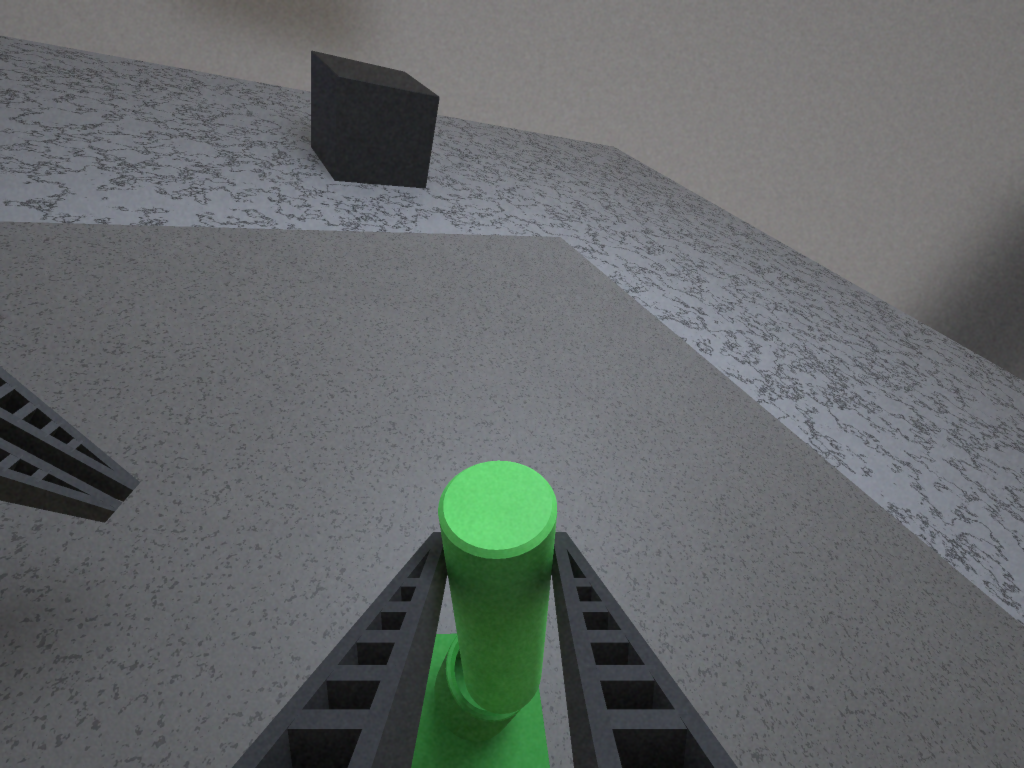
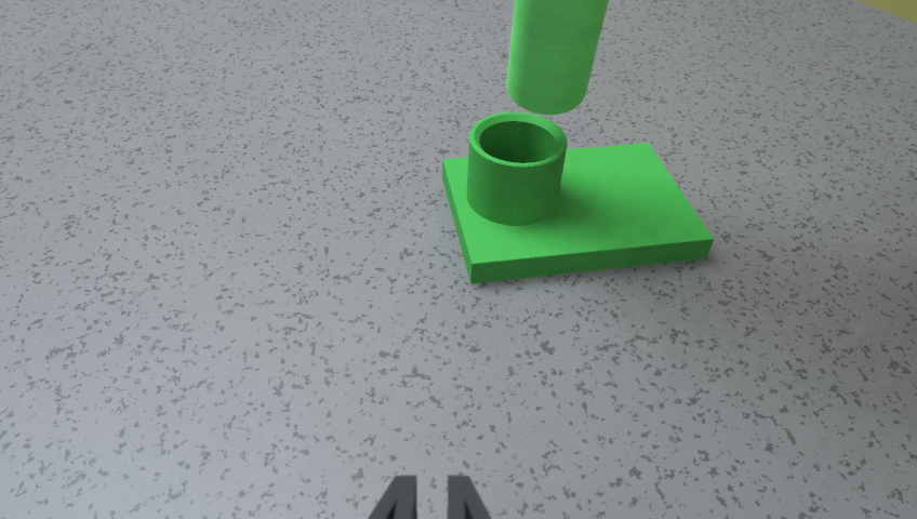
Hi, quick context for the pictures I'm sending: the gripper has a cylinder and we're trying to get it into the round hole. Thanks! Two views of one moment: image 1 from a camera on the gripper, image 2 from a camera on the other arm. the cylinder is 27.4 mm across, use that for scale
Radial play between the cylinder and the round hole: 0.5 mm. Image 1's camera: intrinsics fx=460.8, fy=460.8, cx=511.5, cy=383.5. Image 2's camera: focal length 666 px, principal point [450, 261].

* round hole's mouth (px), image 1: [491, 666]
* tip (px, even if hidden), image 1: [502, 669]
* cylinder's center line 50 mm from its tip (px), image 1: [500, 597]
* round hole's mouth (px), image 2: [518, 137]
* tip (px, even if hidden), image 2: [545, 88]
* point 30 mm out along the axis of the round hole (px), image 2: [526, 60]
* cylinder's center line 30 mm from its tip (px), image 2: [558, 15]
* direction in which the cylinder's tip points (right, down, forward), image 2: [0.00, 0.51, 0.86]
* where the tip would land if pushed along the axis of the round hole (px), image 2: [539, 137]
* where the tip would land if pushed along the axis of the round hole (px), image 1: [489, 688]
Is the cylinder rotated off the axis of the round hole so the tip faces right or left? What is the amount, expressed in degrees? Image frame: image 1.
right, 15°
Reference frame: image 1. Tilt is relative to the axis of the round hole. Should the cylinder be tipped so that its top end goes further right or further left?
right
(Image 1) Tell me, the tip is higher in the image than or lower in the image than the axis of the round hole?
lower
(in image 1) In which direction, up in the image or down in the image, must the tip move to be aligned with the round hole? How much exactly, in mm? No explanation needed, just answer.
up, 7.6 mm
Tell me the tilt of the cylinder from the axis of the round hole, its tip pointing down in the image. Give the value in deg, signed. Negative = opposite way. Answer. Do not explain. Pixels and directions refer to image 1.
+2
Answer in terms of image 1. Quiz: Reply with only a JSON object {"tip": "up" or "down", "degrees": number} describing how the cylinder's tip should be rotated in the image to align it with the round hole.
{"tip": "up", "degrees": 2}
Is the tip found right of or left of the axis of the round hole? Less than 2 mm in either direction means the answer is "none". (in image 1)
none
